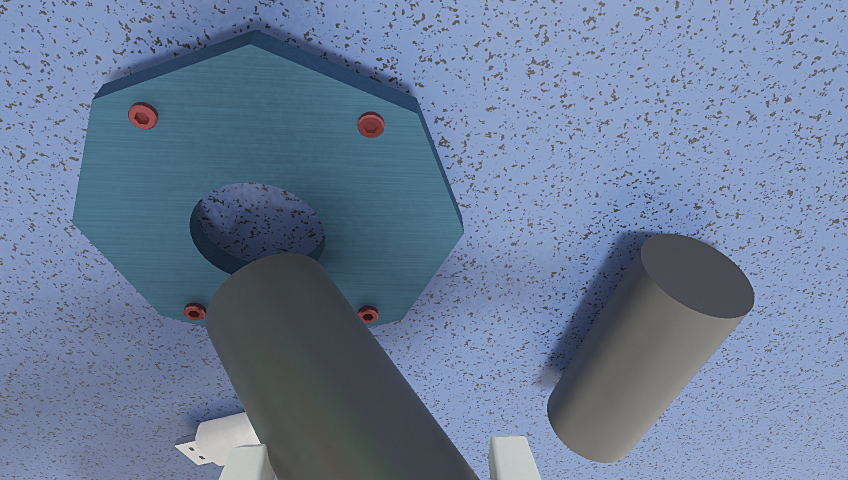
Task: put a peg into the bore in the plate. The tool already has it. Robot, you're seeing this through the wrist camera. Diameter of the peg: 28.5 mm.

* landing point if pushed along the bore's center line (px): [277, 270]
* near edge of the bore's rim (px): [268, 184]
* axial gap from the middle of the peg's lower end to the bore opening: 11 mm
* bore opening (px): [258, 235]
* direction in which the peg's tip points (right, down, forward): [-0.54, -0.56, 0.64]
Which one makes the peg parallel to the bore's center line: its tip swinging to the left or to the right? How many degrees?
28° right
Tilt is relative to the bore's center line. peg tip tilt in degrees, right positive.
-28
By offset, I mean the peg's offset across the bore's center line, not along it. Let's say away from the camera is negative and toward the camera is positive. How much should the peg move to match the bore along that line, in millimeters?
+10 mm
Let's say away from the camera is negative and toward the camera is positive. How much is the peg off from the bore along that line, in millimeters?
-10 mm
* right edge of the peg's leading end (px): [327, 297]
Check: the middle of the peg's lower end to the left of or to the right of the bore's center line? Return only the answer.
right
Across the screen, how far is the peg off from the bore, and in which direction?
6 mm to the right
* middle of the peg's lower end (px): [270, 305]
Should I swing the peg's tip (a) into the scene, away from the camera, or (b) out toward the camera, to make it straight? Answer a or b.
b
